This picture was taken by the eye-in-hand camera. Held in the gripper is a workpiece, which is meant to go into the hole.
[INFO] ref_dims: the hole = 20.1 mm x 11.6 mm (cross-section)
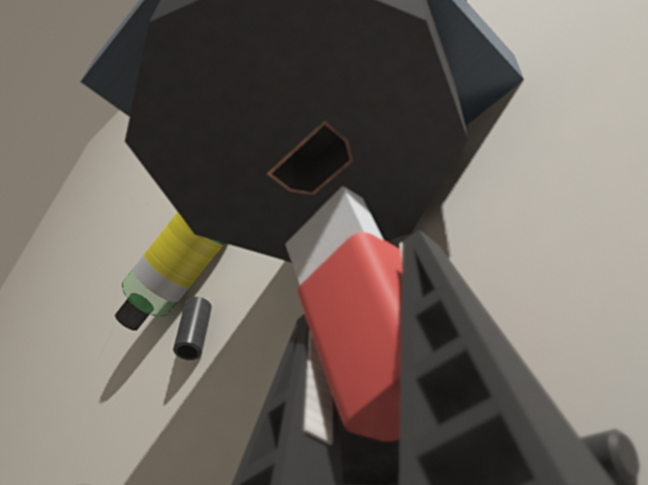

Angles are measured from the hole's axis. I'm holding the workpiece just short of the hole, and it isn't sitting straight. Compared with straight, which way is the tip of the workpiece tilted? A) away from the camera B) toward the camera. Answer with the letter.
B
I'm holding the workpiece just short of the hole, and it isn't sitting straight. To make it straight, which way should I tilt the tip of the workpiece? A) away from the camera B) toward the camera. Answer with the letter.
A
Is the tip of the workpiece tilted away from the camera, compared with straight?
No
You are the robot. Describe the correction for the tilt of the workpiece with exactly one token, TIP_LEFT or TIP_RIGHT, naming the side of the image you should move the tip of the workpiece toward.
TIP_RIGHT
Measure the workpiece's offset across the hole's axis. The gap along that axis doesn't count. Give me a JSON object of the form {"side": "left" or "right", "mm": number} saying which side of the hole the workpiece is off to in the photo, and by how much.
{"side": "right", "mm": 4.5}
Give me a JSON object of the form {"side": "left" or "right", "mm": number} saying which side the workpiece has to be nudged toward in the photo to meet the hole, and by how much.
{"side": "left", "mm": 4.5}
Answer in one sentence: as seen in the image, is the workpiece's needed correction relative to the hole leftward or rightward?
Its needed correction is leftward.
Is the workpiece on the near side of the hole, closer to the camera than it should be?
No
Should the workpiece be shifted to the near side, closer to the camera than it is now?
Yes
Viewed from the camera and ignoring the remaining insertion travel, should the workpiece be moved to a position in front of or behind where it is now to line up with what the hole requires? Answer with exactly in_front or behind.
in_front
